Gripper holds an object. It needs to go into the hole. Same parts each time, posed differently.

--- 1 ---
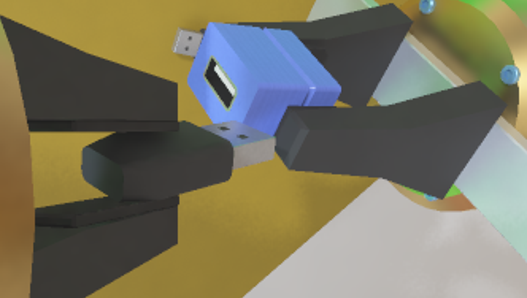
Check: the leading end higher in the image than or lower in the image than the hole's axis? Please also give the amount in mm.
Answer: lower, 11.4 mm

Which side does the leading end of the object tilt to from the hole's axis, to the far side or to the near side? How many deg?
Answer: far side, 8°

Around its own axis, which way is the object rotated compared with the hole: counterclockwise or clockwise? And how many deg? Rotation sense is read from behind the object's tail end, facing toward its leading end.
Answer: counterclockwise, 21°

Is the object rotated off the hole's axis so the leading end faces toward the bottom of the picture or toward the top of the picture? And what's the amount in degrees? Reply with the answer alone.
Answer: up, 8°

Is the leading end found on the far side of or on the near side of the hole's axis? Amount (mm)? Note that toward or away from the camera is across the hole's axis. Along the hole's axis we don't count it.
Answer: near side, 14.9 mm

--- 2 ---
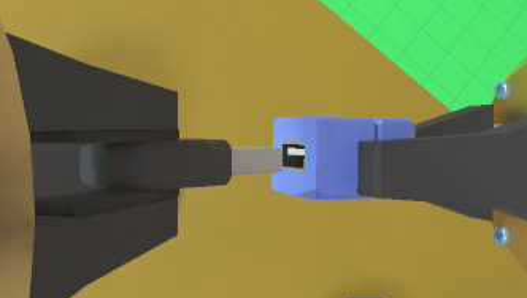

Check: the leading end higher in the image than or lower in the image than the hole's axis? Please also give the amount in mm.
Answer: lower, 0.6 mm

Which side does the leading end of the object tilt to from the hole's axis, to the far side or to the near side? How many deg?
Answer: far side, 16°

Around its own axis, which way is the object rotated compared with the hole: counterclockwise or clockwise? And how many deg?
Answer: 0°

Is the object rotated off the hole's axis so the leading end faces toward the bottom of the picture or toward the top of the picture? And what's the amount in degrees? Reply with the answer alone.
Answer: up, 2°

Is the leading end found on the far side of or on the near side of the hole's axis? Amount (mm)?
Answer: near side, 12.2 mm

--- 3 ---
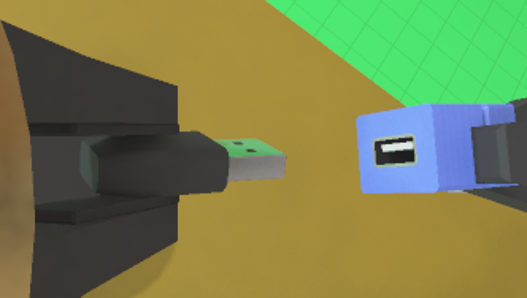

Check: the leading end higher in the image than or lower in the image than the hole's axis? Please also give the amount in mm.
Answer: lower, 0.2 mm

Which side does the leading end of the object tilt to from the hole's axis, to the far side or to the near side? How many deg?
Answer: 0°

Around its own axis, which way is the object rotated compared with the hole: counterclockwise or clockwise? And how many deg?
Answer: clockwise, 19°

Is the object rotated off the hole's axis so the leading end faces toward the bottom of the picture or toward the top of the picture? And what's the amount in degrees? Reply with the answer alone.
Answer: 0°

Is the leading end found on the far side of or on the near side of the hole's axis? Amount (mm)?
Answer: far side, 4.1 mm

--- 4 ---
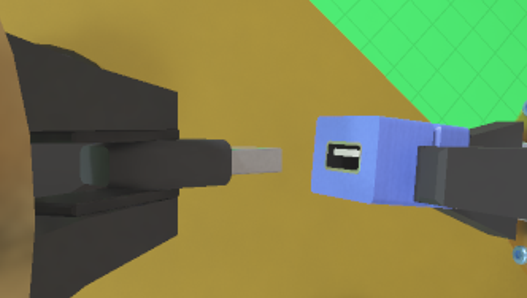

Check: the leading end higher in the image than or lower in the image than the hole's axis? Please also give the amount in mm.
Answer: lower, 1.8 mm

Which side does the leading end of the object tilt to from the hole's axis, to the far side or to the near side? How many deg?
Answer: far side, 11°

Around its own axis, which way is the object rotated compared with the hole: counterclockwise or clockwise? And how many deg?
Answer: counterclockwise, 1°

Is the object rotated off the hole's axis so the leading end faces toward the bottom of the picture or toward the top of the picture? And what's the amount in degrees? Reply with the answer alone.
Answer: up, 6°

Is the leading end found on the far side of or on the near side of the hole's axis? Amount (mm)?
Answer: near side, 0.5 mm

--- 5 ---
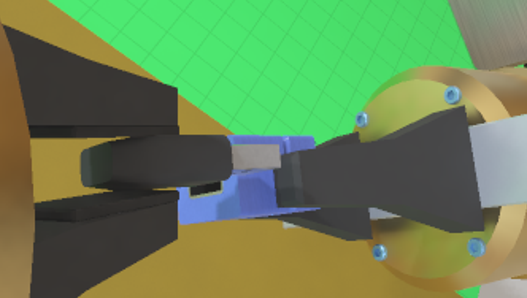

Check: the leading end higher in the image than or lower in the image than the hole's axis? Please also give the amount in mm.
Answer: higher, 4.0 mm

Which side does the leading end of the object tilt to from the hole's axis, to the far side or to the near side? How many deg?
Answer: 0°

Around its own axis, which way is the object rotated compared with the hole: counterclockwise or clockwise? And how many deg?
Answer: clockwise, 1°

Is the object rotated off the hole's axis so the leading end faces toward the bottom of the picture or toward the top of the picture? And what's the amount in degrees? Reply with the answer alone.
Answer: 0°

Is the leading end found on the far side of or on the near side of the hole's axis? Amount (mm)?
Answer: near side, 20.6 mm

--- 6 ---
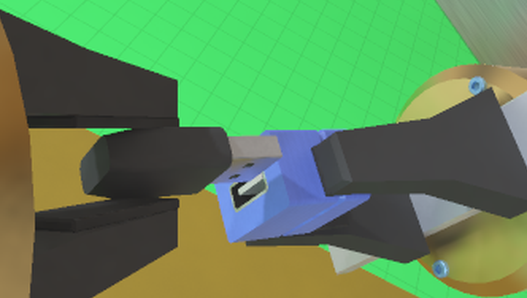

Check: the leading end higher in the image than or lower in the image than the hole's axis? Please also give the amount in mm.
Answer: higher, 5.7 mm

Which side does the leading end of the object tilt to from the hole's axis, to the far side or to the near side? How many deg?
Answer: 0°

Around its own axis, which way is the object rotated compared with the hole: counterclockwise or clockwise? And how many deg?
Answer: 0°

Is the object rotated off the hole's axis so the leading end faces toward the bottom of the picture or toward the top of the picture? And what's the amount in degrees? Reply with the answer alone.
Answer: 0°

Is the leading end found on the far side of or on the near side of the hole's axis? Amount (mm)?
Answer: near side, 13.4 mm

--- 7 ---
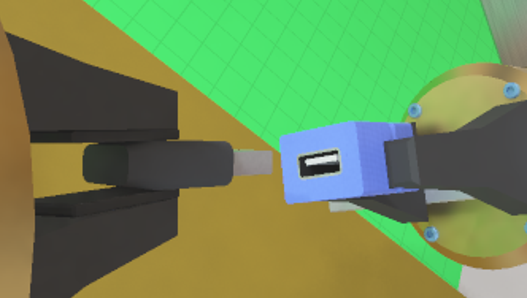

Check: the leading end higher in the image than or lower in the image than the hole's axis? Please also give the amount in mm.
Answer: higher, 1.0 mm

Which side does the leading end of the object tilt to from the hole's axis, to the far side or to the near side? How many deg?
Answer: far side, 4°

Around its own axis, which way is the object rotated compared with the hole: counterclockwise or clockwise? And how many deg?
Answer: clockwise, 9°

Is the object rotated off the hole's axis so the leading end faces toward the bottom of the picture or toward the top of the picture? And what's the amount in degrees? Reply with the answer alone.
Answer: 0°

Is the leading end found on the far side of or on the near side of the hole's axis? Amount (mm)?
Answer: near side, 6.3 mm

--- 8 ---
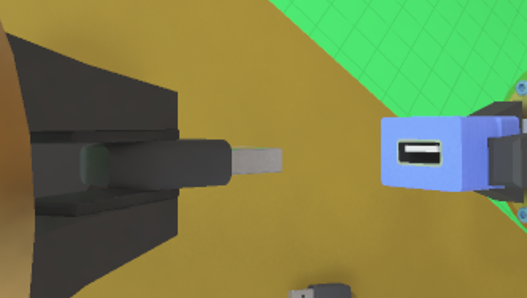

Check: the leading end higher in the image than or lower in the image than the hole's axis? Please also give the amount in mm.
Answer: 0.0 mm

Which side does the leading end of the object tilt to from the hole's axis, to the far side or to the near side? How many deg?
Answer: 0°

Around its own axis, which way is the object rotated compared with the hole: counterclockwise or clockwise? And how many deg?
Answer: 0°

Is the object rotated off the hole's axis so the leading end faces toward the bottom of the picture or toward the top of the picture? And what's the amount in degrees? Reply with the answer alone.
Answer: 0°

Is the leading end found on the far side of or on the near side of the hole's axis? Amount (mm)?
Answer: 0.0 mm
